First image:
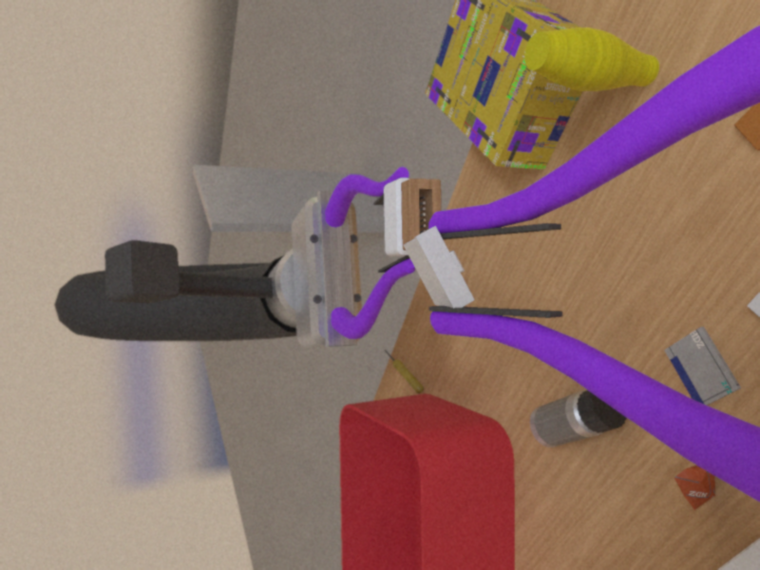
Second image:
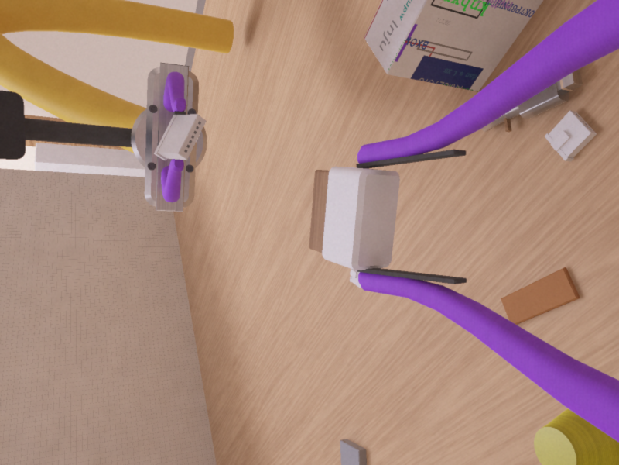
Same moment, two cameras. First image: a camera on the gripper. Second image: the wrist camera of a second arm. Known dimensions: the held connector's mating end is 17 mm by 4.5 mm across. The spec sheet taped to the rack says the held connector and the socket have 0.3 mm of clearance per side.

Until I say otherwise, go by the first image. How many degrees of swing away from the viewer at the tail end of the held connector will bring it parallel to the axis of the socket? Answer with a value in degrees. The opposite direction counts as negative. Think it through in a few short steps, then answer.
If it were straight, the held connector would be seen about 23° from end-on
It's seen about 13° from end-on
Its tail end leans 23 - 13 = 10° toward the viewer, so its leading end points away from the viewer
=> 10
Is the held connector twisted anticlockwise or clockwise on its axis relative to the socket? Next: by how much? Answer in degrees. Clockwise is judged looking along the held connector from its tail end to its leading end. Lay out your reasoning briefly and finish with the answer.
Across its leading end, its midline runs from (410, 240) to (442, 300)
Matched to the socket, that would run from (425, 236) to (427, 304)
So it's rolled about 27° anticlockwise
=> anticlockwise, 27°
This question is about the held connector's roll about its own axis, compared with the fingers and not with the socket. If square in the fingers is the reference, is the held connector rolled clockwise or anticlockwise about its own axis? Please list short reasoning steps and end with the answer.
Across its leading end, its midline runs from (410, 240) to (442, 300)
Square in the fingers, that would run from (425, 236) to (427, 304)
So it's rolled about 27° anticlockwise
=> anticlockwise
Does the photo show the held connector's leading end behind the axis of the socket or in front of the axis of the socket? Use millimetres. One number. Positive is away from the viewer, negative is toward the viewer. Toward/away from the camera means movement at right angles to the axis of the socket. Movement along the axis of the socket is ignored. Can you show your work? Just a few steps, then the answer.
The first image: leading end at (426, 270), socket at (426, 213)
The second image: leading end at (192, 136), socket at (326, 209)
Let g be the gap along the axis, d the offset away from the first image's camera, and s the offset downward in the first image
s ≈ 16.3 mm
In the first image it looks -3.3 mm out along the axis: 0.4 g + 0.91 d - 0.09 s = -3.3
In the second image it looks 54.6 mm out along the axis: 0.62 g - 0.79 d + 0.01 s = 54.6
Solving: g = 54.6 mm, d = -26.0 mm
=> -26.0
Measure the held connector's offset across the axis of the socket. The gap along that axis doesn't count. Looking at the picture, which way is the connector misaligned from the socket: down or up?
Down
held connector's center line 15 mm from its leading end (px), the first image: (442, 268)
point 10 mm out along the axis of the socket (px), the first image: (437, 210)
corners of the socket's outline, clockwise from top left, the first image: (418, 188), (432, 188), (433, 239), (419, 239)
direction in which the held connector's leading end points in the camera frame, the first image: [-0.15, 0.01, 0.99]
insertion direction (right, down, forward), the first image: [-0.31, -0.01, 0.95]
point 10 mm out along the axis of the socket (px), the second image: (308, 205)
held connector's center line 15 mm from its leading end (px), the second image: (172, 136)
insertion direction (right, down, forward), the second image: [0.57, 0.16, -0.81]
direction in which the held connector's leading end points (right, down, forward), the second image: [0.70, 0.14, -0.70]
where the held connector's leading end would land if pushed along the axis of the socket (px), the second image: (266, 138)
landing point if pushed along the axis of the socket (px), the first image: (363, 272)
